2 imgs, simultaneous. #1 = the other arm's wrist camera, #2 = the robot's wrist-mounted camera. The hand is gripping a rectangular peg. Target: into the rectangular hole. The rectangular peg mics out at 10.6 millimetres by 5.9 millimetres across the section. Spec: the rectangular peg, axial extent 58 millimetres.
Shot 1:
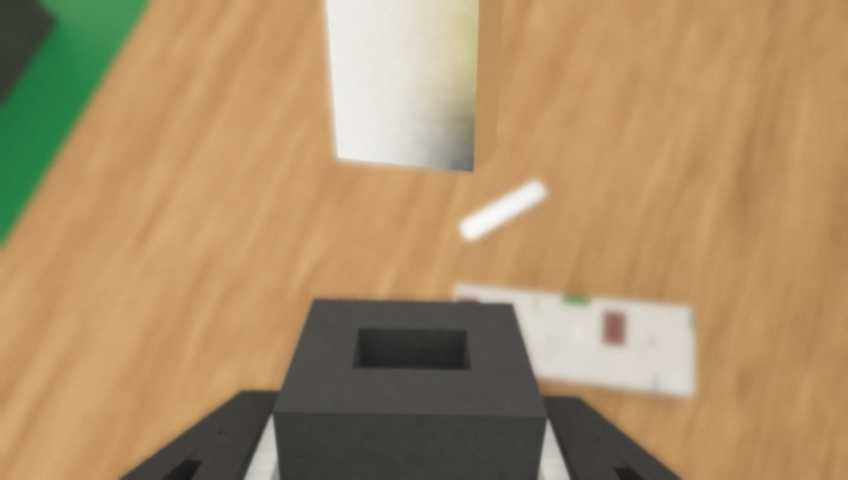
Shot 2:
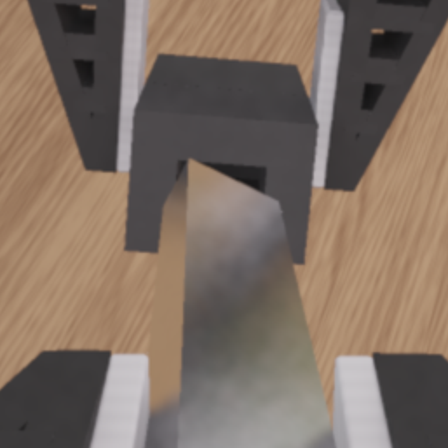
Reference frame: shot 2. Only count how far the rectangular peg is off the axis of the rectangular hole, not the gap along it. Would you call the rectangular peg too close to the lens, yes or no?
Yes

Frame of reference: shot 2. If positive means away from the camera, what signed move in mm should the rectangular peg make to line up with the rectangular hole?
+5.6 mm

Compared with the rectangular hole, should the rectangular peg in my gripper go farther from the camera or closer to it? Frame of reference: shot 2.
It should go farther from the camera.

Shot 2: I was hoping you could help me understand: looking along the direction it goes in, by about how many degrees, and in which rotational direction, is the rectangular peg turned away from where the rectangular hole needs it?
23° clockwise

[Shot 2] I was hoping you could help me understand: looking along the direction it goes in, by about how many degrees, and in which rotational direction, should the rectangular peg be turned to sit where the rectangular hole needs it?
23° counterclockwise

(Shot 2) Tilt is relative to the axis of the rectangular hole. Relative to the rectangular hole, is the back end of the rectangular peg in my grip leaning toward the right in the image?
Yes
